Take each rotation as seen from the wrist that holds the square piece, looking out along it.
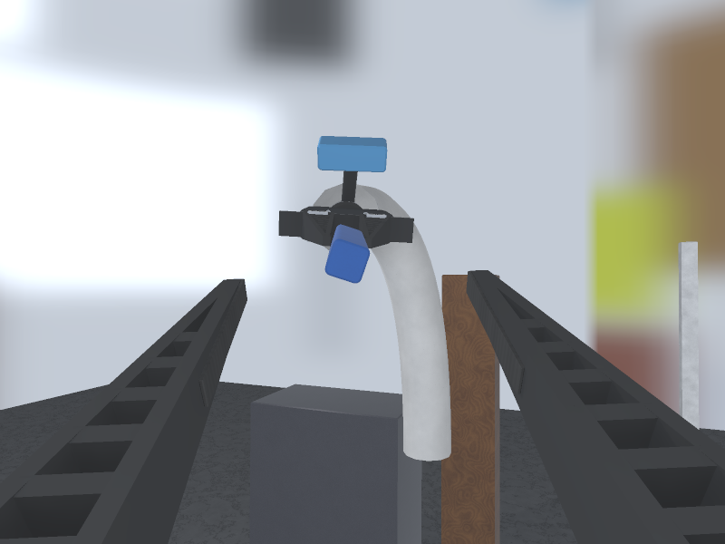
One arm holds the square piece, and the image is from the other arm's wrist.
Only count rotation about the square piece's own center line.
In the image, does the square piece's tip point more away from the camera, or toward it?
toward
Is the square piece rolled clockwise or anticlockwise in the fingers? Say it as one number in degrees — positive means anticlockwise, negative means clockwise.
15
